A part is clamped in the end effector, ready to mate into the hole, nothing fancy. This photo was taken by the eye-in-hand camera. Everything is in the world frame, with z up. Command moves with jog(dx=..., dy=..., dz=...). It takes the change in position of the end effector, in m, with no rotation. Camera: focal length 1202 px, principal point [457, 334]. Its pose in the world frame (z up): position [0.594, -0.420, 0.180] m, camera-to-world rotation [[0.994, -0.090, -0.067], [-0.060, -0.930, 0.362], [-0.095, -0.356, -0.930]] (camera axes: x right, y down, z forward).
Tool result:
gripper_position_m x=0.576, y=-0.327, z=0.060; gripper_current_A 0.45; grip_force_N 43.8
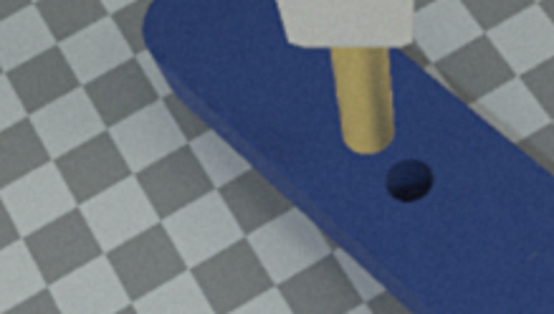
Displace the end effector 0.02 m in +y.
jog(dx=0.000, dy=0.020, dz=0.000)
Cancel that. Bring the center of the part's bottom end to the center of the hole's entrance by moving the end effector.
jog(dx=0.003, dy=0.002, dz=-0.018)
